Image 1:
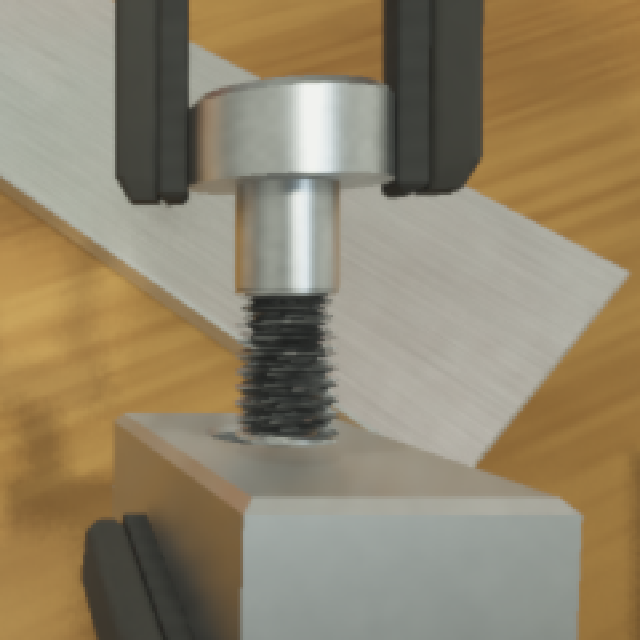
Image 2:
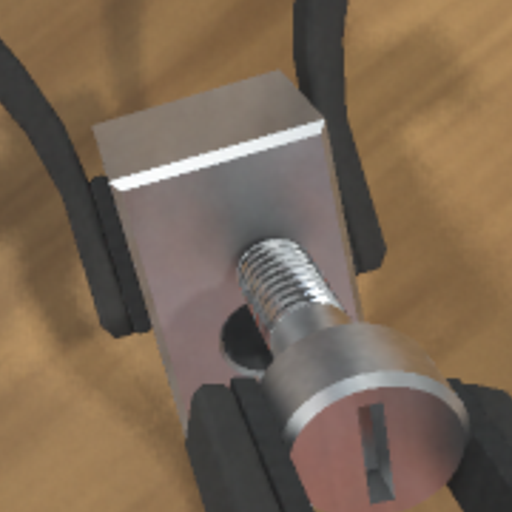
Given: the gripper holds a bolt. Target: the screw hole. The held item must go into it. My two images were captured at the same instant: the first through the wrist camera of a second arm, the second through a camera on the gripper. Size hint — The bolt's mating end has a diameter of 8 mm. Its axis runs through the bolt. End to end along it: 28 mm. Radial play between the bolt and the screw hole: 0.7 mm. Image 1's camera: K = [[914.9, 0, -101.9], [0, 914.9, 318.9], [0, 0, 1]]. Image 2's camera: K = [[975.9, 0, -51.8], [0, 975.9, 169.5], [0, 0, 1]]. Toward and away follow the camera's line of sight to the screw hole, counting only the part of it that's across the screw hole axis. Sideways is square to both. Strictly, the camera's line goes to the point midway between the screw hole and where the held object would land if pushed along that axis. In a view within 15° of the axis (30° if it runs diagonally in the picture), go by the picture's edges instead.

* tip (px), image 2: (273, 269)
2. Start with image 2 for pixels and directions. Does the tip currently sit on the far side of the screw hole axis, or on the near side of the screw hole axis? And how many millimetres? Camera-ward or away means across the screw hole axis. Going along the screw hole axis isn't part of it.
near side, 8.7 mm
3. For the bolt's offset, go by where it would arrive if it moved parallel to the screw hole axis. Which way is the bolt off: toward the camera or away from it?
Toward the camera, 8.7 mm.
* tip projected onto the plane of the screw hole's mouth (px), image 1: (284, 456)
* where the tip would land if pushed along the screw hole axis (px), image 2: (269, 262)
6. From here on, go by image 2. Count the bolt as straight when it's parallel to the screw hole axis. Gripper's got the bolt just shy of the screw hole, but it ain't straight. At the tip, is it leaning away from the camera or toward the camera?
Toward
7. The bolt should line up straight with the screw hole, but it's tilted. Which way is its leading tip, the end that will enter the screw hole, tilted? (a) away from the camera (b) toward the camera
b
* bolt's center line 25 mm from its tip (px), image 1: (286, 127)
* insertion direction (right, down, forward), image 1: [0.00, 1.00, 0.06]
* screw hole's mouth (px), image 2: (266, 338)
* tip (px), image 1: (285, 439)
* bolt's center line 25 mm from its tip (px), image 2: (364, 433)
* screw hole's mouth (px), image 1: (264, 435)
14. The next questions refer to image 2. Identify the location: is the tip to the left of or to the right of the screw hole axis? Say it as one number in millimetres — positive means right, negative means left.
3.9
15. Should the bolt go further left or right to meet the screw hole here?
left
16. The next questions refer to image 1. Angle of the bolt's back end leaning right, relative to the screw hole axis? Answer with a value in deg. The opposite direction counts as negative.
-1.0
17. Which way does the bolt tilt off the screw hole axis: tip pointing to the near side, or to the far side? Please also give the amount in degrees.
near side, 1.9 deg
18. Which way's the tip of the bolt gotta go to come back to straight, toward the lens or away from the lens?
Away
